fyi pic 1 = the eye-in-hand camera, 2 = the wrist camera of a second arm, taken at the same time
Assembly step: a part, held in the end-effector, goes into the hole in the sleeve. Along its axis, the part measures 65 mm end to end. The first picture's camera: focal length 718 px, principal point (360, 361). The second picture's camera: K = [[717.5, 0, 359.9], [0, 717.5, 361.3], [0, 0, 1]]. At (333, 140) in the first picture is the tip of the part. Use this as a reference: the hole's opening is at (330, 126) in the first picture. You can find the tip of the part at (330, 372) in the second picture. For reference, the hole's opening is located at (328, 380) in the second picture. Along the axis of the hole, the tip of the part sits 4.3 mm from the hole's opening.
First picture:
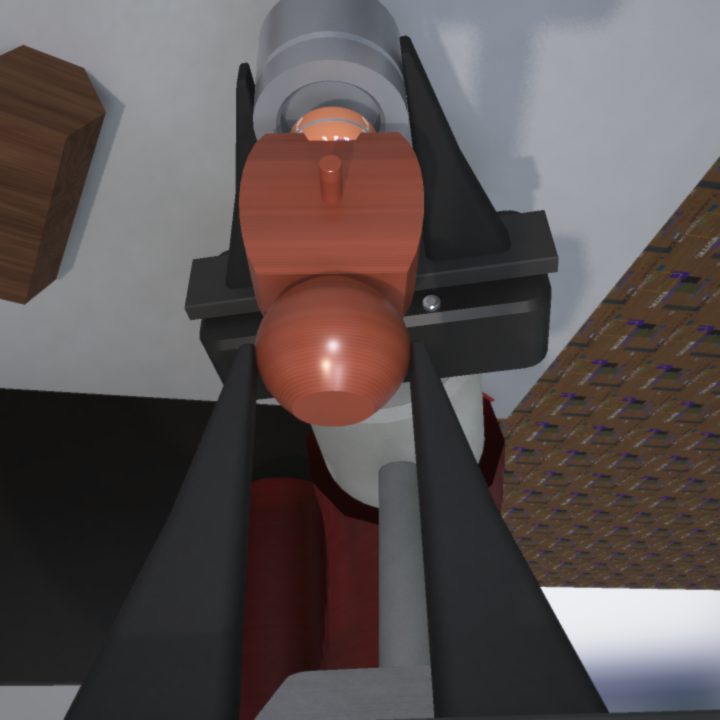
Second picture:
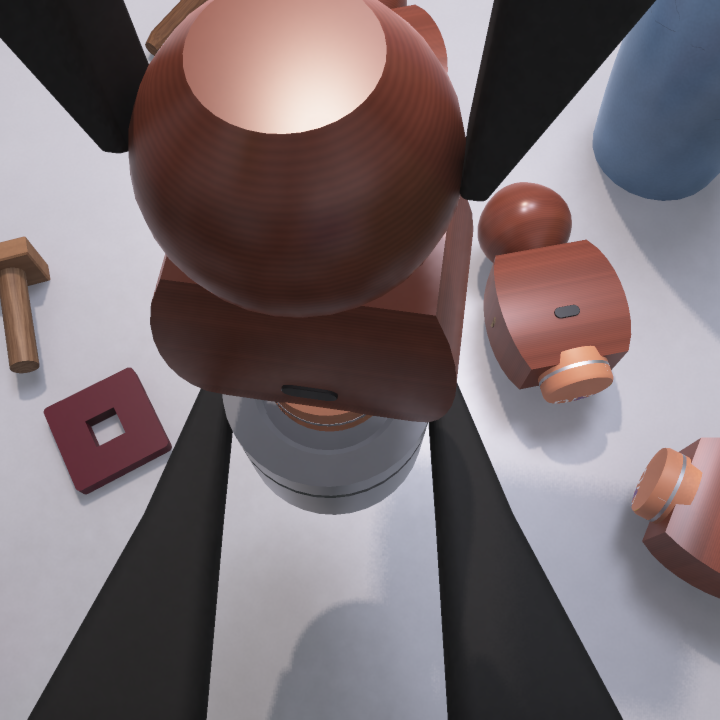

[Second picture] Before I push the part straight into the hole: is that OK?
Yes. It's lined up and straight, so push it straight in.

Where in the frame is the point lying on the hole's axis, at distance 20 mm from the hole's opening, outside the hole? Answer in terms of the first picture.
(331, 194)

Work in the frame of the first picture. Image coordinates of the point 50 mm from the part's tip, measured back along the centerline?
(333, 336)

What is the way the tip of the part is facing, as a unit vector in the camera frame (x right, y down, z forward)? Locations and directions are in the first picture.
[-0.02, -0.87, 0.49]

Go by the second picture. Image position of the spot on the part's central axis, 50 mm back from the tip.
(303, 178)

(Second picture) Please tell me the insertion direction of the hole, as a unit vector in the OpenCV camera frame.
[0.00, 0.37, 0.93]

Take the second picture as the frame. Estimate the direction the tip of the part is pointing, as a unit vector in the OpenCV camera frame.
[0.01, 0.36, 0.93]

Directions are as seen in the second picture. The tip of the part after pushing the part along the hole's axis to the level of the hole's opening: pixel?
(331, 381)

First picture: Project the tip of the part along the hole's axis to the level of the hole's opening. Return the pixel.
(333, 126)

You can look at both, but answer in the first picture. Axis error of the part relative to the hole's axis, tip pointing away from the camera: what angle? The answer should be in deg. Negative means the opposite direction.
0

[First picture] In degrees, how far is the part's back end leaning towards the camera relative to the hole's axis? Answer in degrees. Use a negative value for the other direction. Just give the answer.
0
